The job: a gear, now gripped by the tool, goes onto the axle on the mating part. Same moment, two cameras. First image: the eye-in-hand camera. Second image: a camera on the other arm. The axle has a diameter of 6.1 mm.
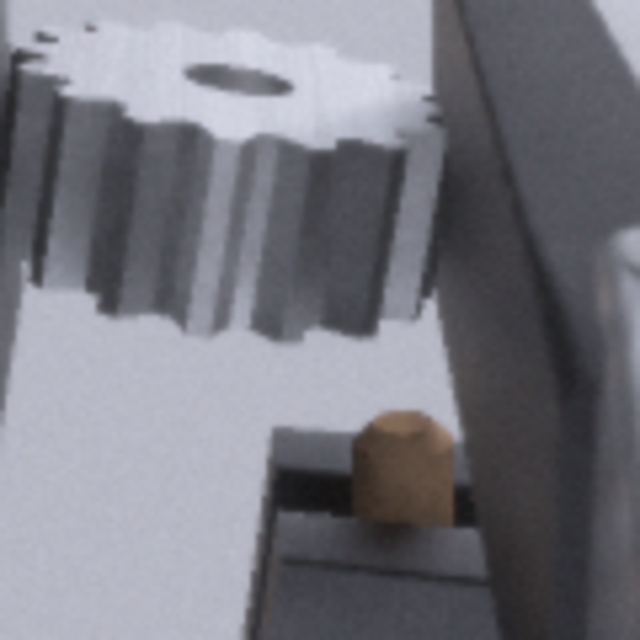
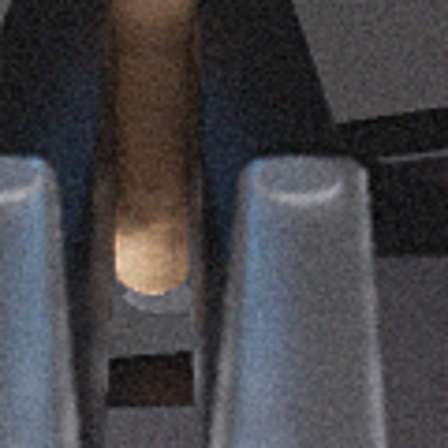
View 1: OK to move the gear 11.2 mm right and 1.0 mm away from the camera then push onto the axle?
Not yet. Tilt the gear's tail end 9.9° left, pivoting on its leading end. Then make that move, and push it straight on.

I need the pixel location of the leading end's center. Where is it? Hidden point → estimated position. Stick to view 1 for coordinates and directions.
[210, 261]

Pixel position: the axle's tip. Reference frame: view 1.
[403, 421]

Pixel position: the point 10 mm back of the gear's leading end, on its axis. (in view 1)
[235, 98]

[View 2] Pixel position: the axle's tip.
[152, 280]

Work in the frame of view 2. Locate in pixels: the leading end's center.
[160, 296]

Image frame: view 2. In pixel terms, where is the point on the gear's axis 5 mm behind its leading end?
[159, 341]

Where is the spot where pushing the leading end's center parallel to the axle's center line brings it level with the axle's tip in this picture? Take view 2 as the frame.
[160, 203]

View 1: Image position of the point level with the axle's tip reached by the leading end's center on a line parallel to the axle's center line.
[215, 431]
